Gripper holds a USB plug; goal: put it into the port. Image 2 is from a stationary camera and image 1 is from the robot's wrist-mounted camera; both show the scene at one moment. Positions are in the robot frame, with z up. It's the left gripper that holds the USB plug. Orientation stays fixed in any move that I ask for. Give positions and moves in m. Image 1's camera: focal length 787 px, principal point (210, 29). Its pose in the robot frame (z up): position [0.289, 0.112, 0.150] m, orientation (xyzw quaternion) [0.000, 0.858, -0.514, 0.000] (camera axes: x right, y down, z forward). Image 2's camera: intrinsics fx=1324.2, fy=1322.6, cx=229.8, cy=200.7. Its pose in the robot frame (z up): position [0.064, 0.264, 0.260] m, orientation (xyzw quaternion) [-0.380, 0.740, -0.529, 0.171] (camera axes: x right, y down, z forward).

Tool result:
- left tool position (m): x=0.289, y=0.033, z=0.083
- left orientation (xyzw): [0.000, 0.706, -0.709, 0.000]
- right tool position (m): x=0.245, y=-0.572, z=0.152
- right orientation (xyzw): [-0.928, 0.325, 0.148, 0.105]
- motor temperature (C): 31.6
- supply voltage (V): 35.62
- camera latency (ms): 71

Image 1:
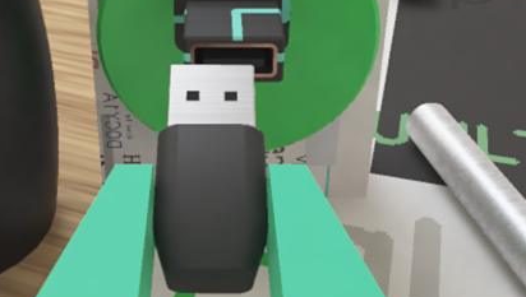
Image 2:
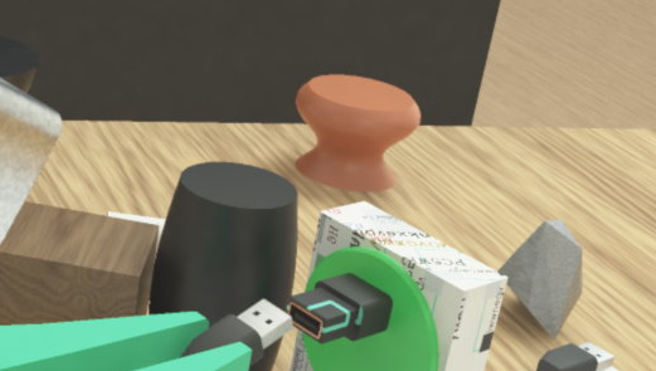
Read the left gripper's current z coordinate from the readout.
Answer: 0.083
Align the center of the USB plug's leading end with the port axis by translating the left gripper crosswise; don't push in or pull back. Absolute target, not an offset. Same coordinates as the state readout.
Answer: x=0.286, y=0.033, z=0.081
